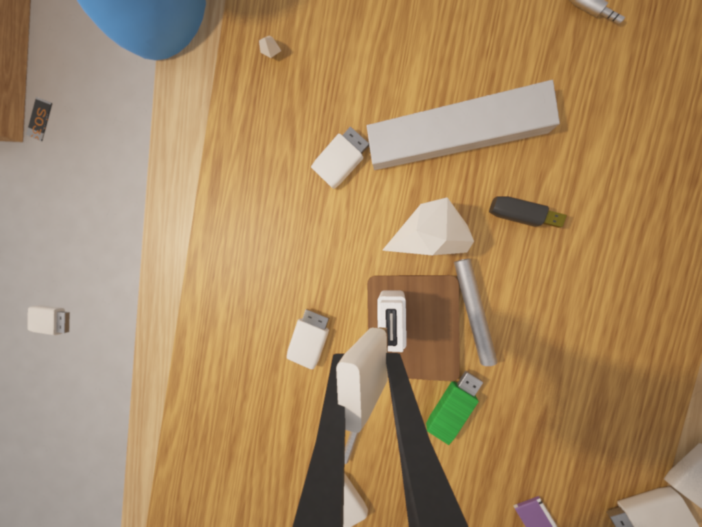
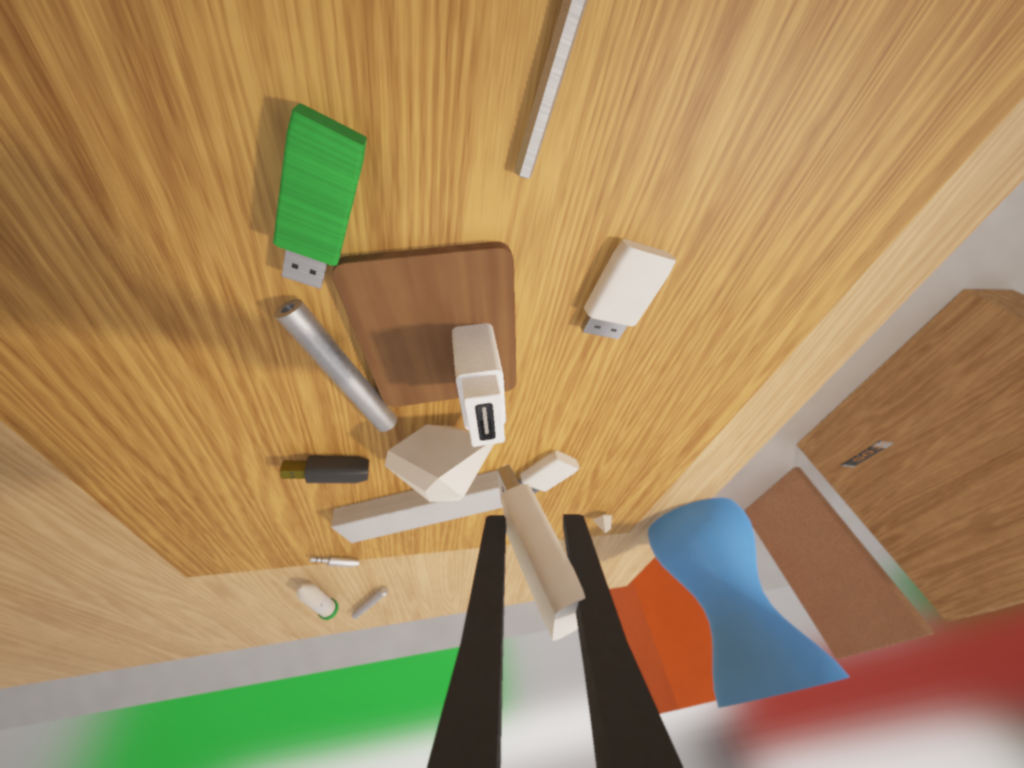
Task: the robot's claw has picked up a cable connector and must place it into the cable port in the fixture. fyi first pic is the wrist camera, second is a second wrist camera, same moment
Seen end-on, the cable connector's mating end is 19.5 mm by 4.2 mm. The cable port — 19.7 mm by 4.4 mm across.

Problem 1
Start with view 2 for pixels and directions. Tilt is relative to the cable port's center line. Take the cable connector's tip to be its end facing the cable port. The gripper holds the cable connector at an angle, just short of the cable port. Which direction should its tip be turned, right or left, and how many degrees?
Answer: Right, 13 degrees
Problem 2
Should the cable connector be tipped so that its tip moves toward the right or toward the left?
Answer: Its tip should move toward the right.
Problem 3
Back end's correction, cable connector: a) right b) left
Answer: b
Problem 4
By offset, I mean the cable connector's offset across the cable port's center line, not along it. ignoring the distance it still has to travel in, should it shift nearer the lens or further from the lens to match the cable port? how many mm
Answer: further from the lens, 2 mm
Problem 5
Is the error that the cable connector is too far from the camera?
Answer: No
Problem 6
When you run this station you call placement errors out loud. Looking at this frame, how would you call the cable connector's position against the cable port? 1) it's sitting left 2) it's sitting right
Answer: 2
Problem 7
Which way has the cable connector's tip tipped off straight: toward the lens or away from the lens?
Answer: Away from the lens, by 4°.
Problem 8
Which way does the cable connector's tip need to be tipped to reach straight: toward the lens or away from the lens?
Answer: Toward the lens, by 4°.
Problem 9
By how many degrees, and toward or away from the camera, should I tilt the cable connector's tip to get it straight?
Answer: 4 degrees, toward the camera.
